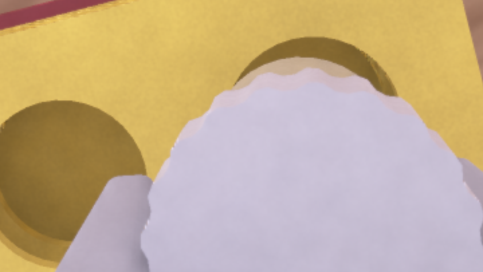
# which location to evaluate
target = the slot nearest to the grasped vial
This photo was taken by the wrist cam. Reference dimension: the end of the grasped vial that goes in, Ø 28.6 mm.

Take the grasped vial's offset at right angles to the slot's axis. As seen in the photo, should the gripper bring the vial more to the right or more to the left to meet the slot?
It should bring it more to the right.
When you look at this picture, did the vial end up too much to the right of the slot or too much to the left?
left
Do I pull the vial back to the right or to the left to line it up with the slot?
right
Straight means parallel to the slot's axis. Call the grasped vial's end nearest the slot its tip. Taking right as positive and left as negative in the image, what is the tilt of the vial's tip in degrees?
5°
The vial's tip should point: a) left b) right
a
